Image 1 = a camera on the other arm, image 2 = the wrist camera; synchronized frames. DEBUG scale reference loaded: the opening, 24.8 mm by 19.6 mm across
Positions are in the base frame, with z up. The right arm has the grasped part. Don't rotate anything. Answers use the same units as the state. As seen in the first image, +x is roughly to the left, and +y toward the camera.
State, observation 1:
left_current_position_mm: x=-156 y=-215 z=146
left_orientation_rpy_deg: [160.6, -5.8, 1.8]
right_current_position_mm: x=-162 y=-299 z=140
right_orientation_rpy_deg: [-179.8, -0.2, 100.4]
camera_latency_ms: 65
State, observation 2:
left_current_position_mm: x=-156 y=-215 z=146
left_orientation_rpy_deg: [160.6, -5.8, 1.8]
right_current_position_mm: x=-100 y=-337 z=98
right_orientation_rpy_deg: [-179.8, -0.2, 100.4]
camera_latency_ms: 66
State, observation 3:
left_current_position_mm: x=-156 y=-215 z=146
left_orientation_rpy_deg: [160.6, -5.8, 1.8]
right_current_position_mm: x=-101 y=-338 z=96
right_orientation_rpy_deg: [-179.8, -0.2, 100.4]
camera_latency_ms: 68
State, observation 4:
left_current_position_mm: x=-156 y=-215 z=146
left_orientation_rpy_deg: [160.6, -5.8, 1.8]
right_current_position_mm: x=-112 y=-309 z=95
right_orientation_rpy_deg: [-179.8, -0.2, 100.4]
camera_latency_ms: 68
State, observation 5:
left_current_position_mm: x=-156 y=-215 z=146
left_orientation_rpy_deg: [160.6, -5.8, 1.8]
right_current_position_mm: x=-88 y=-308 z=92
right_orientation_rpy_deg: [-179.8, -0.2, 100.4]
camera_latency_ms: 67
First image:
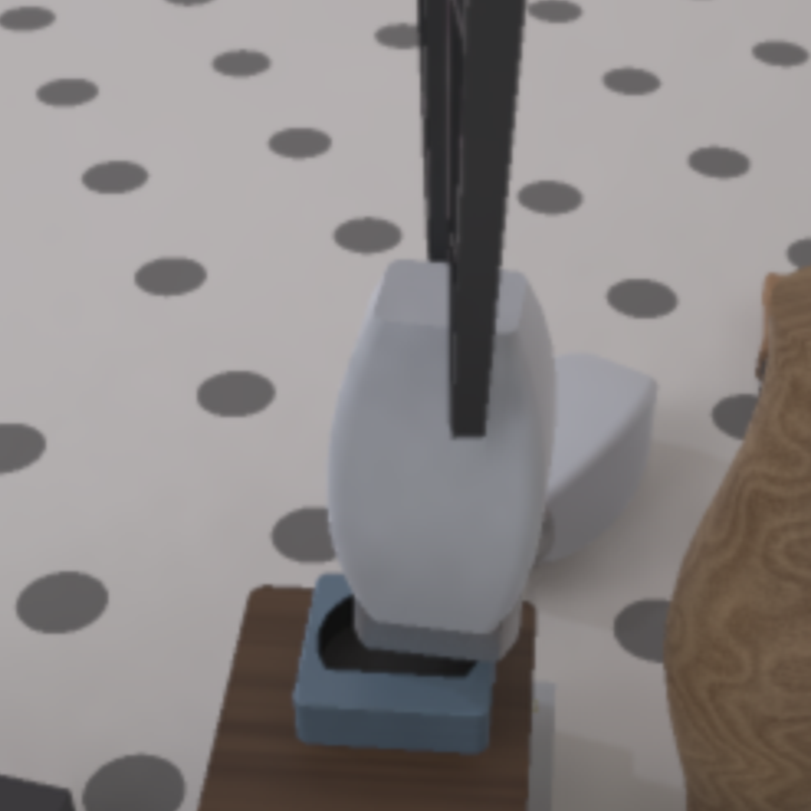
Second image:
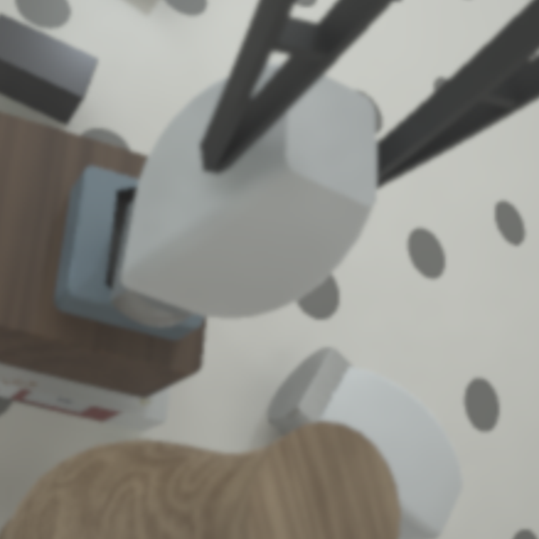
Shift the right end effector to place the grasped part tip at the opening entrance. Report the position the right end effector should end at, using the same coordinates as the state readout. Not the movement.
x=-83 y=-308 z=89
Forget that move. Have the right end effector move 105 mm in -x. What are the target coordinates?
x=-193 y=-308 z=92
